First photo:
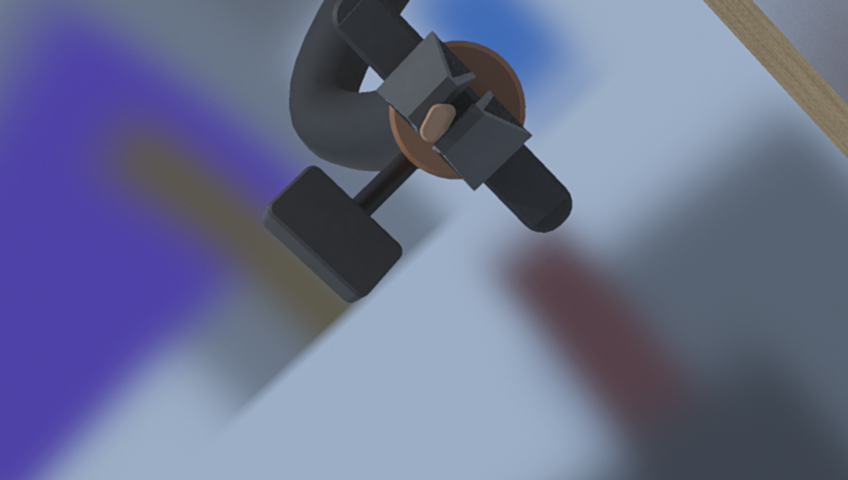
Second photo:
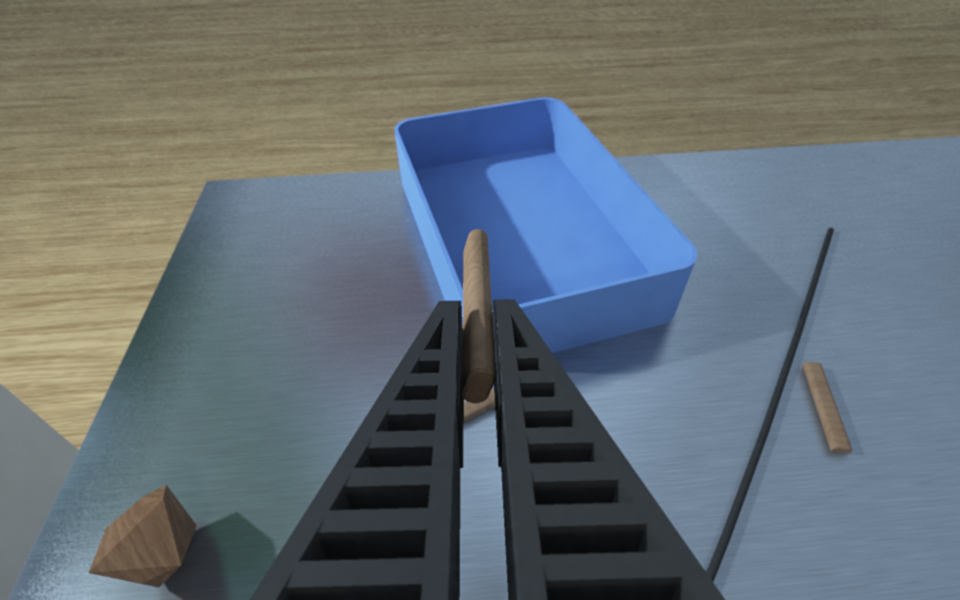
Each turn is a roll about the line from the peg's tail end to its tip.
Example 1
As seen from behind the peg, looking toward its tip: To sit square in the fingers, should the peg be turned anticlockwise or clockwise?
Anticlockwise

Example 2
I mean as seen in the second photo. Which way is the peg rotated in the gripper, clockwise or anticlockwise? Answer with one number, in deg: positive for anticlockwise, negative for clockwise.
-17
